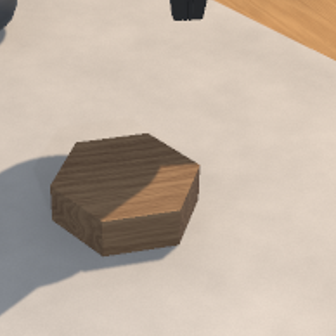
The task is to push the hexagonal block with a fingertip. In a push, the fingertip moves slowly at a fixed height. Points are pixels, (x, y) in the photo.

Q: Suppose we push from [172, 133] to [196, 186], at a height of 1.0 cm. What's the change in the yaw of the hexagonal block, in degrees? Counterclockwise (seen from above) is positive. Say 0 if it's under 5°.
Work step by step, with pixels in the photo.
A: In the photo, it goes mostly down.
The center of mass is at [126, 192].
The push's line passes right of the center of mass.
Pushing down, right of the center of mass, turns it clockwise.
Answer: -21
